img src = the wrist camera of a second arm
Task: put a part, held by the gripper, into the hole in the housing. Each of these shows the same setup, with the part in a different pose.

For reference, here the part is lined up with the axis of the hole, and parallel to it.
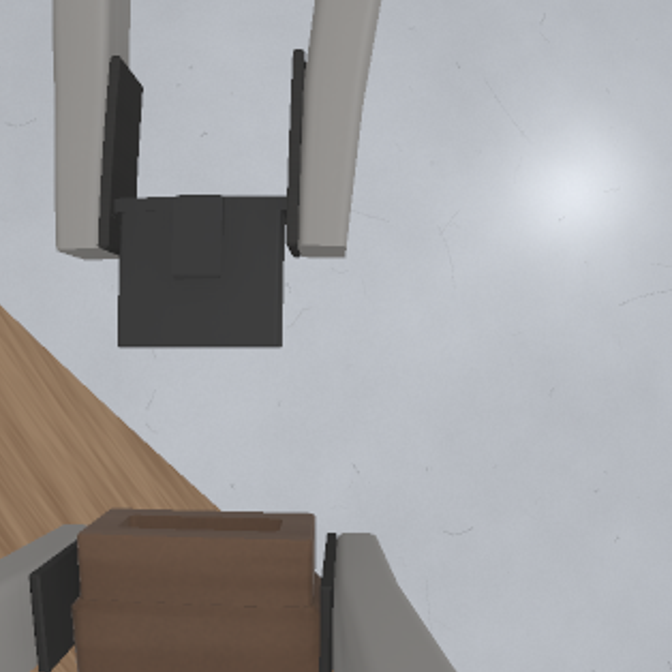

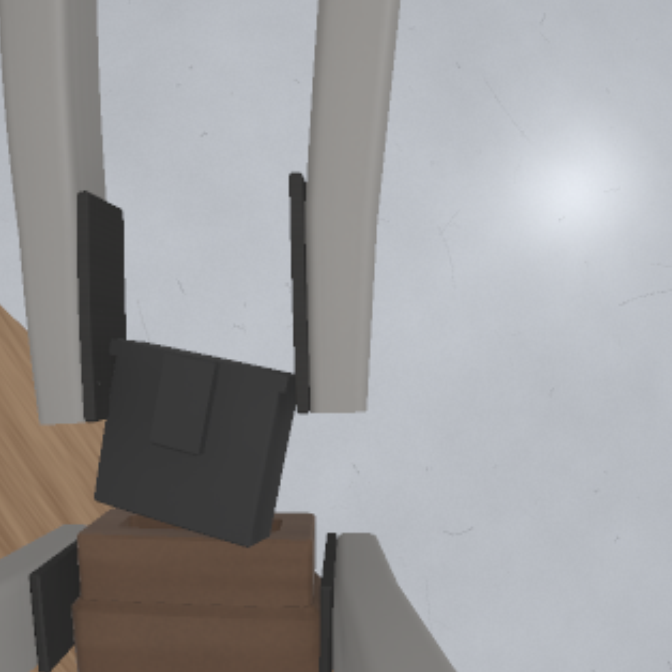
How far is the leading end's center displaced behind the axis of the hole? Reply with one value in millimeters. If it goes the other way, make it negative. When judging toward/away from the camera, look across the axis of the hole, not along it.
-13.1

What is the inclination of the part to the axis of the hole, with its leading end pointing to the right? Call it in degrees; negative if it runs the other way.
-10

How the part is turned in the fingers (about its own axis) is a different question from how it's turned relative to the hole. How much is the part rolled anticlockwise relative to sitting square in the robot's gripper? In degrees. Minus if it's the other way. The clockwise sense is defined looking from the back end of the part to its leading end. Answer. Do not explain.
-13

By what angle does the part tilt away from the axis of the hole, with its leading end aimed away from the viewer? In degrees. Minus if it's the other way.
2

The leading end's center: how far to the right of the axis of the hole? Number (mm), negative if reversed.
-2.9

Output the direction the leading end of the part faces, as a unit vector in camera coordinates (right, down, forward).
[-0.21, 0.96, 0.16]

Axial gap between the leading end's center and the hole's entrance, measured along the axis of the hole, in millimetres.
3.6 mm

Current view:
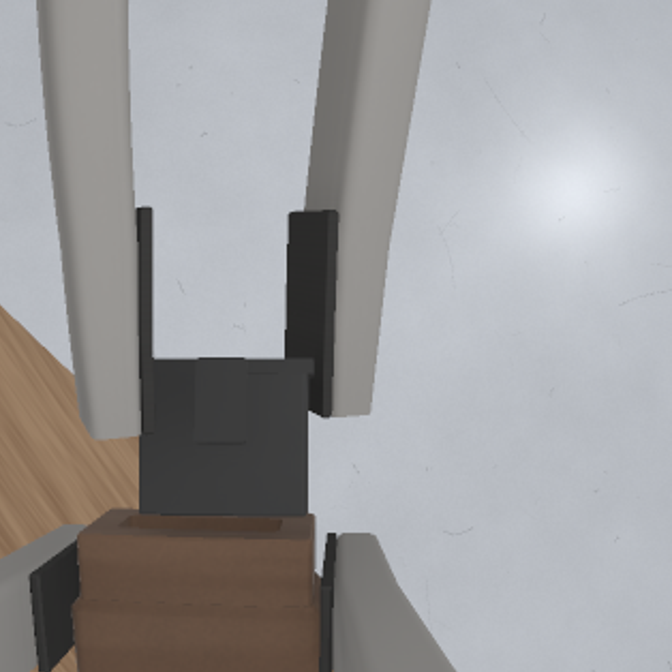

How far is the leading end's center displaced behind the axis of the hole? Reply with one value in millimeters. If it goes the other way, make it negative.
-6.3

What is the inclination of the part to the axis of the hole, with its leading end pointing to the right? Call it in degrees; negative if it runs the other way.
-1

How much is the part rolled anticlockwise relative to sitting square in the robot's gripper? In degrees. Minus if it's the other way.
-25

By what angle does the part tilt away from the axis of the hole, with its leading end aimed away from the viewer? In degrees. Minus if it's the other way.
-9

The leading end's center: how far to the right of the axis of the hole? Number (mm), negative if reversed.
3.4

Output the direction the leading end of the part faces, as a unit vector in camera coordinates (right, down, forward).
[-0.01, 1.00, 0.01]

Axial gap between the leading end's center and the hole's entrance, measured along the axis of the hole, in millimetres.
2.6 mm

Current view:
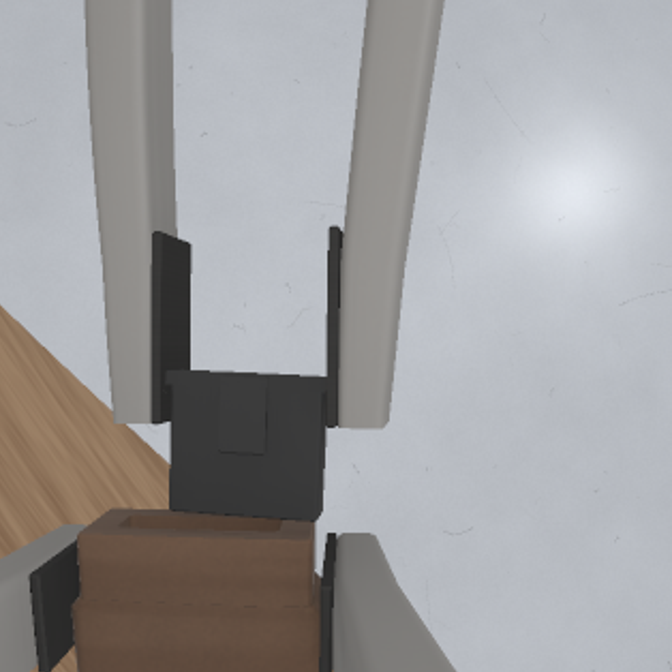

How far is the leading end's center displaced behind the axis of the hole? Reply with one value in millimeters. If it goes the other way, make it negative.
5.1

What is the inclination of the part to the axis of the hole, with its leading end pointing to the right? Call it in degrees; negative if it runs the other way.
-2

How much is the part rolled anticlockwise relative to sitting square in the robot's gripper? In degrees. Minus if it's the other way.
2

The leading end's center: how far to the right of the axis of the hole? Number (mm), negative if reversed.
6.9

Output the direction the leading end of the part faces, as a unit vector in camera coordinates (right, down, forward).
[-0.06, 0.99, 0.16]

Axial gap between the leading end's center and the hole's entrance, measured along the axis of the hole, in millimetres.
0.5 mm

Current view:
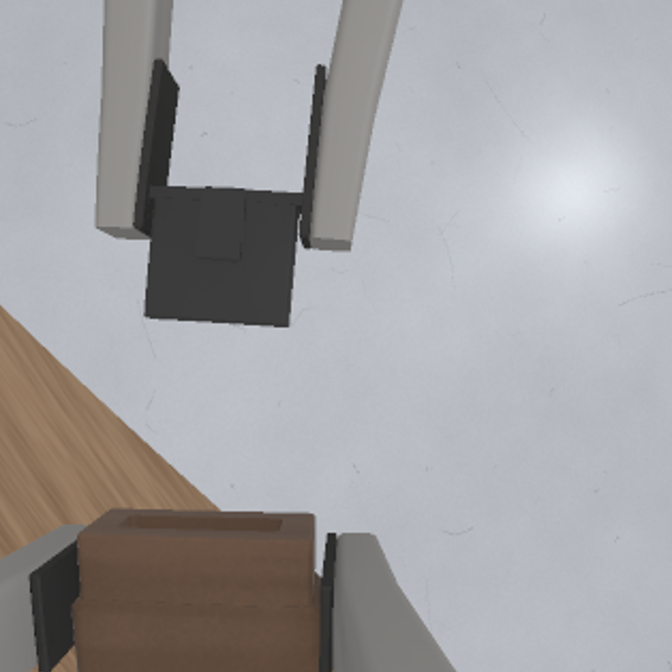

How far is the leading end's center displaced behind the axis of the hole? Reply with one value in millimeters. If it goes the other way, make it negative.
14.0

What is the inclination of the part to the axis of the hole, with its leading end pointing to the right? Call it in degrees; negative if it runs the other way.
-4

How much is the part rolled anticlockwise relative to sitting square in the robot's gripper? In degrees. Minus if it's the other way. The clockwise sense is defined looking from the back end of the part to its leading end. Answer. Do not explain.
0

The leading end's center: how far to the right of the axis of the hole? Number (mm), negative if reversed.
2.5

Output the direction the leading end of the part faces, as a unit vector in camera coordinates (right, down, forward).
[-0.09, 0.98, 0.16]

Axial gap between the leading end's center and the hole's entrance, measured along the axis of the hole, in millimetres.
29.6 mm
